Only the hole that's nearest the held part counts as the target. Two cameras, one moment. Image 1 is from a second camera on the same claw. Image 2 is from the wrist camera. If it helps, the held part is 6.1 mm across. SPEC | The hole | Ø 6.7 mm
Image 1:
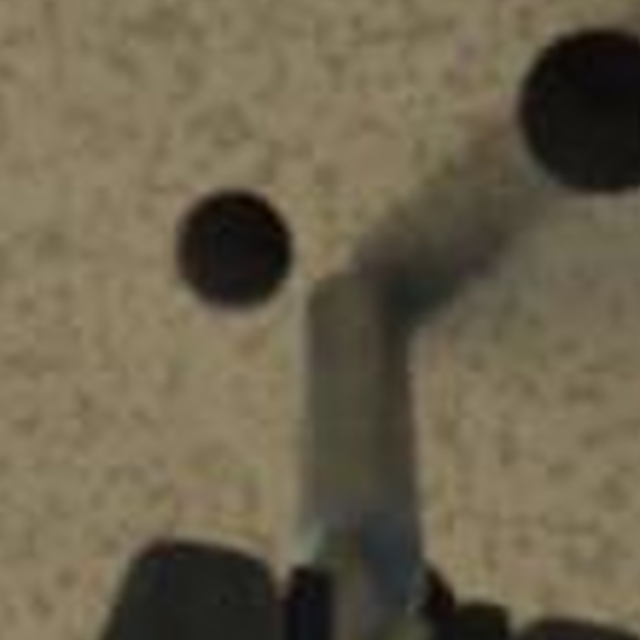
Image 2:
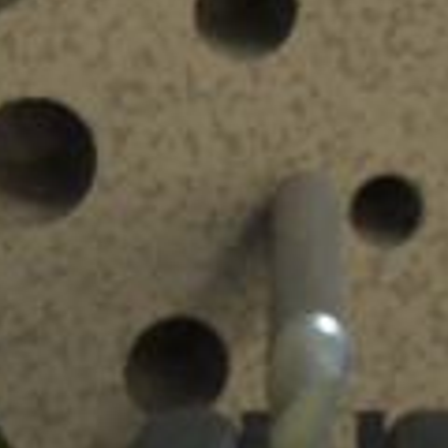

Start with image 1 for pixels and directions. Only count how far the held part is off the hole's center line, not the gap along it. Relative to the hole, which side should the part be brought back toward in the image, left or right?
Left

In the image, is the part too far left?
No

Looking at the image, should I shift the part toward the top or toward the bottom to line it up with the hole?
Shift it toward the top of the image.

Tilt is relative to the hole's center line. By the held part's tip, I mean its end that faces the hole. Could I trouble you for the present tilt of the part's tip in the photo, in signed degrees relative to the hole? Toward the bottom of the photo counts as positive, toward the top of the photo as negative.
-2°

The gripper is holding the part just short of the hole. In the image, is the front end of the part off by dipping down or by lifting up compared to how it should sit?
up

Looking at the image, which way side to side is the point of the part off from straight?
Left

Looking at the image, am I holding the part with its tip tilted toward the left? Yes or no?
Yes

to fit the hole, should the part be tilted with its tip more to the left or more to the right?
right
